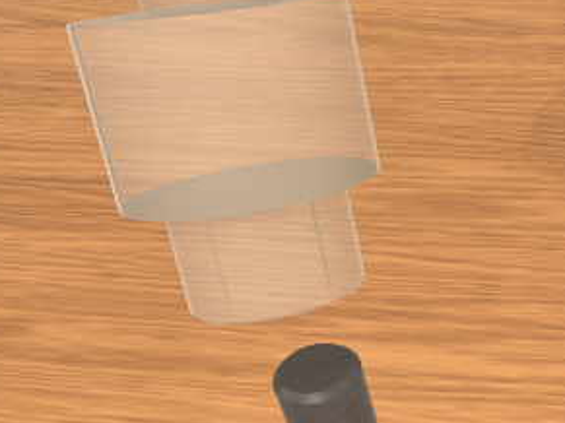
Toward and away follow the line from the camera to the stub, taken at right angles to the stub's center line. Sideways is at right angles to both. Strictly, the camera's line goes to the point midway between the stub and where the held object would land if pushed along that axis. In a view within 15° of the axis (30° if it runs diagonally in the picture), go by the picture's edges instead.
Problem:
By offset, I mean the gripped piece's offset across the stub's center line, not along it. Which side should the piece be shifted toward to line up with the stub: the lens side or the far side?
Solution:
the lens side

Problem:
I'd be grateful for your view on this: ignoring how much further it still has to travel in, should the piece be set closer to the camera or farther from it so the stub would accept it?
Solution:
closer

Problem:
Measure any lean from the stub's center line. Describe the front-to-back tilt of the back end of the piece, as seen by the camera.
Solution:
Leaning away from the camera

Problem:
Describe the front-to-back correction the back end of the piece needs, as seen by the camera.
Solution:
Leaning toward the camera

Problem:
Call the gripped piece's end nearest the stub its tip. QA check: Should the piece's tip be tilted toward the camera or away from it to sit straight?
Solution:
The tip should be tilted 20° away from the camera.

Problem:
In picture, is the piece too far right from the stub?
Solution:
No

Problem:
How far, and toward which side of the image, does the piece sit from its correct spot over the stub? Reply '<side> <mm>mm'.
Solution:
left 1.0mm

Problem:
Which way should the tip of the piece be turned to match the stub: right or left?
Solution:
Right

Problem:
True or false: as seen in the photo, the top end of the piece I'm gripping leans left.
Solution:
False

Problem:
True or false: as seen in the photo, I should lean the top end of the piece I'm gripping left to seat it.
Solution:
True
